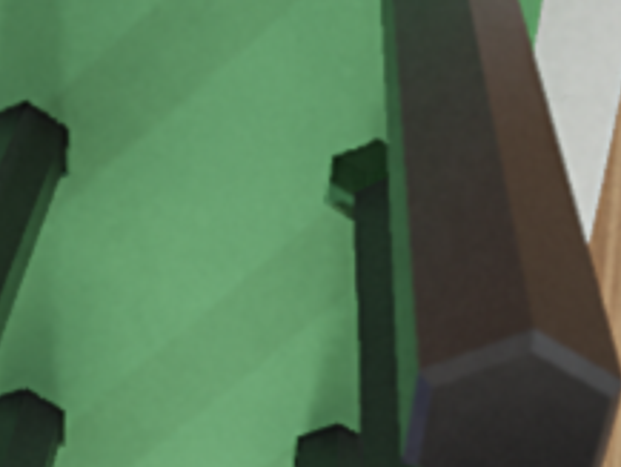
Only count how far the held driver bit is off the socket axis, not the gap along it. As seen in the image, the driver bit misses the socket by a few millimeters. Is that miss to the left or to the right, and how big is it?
To the right, 1.7 mm
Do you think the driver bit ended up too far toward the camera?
No
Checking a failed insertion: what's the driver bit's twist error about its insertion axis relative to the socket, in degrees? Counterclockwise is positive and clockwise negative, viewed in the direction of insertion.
6°
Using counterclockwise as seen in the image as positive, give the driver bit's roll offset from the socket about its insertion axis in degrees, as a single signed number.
6
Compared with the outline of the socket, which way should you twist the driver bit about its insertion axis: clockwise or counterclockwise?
Twist it clockwise.
